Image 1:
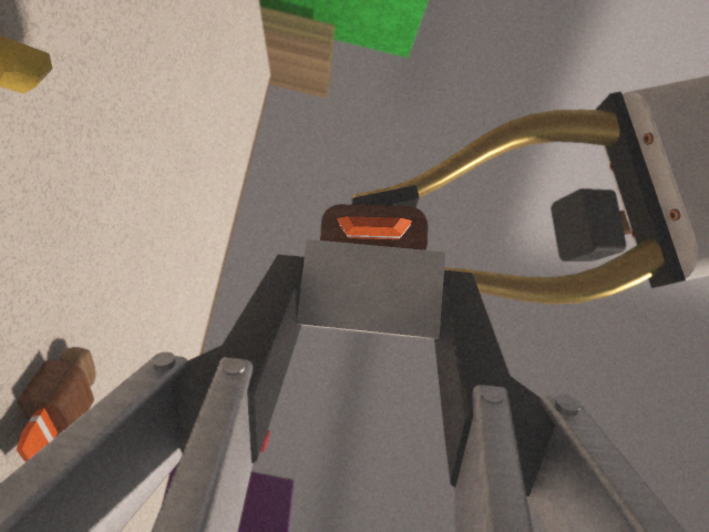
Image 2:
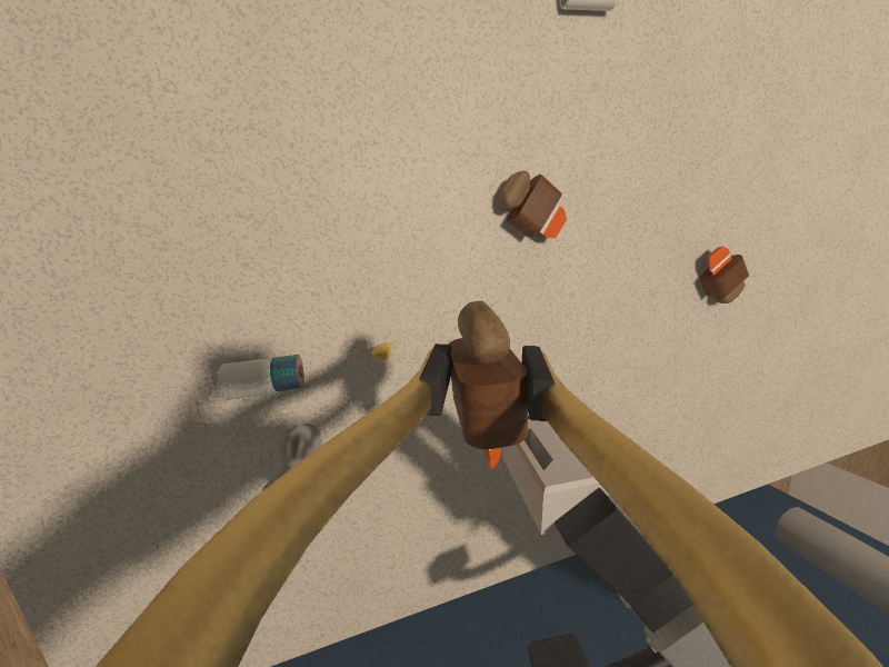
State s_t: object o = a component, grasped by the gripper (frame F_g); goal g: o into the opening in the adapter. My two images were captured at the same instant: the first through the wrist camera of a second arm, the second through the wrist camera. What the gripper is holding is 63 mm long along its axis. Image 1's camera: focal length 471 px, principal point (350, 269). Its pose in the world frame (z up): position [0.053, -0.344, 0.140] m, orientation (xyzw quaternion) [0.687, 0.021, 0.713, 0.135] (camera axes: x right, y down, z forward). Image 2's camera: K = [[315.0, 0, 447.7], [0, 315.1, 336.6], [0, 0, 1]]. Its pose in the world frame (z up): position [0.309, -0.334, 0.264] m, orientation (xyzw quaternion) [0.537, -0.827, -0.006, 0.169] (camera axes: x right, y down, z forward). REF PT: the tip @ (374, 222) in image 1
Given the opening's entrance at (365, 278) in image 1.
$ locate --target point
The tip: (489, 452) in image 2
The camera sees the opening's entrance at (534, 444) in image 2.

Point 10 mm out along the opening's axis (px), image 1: (365, 281)
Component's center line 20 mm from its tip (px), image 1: (373, 232)
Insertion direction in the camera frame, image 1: [-0.04, -0.15, -0.99]
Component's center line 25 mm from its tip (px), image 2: (485, 400)
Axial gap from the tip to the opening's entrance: 1 mm
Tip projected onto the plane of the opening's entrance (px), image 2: (489, 453)
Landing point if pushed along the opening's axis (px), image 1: (374, 221)
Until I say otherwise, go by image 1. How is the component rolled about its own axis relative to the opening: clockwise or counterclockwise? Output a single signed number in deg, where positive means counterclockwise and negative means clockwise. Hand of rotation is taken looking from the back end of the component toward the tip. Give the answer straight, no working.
-3.5
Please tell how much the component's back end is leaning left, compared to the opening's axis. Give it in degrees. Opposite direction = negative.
-0.4
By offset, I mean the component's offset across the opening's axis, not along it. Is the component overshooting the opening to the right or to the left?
right
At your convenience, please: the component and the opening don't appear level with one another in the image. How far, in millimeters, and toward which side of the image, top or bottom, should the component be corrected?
Toward the bottom, 20 mm
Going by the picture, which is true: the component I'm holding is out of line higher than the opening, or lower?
higher
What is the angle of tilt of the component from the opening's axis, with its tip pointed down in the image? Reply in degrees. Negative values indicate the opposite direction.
2.3
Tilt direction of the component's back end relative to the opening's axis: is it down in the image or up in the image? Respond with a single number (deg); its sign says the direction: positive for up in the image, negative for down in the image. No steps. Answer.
2.3
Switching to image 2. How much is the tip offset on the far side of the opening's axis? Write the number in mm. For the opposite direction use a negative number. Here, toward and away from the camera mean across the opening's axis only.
-8
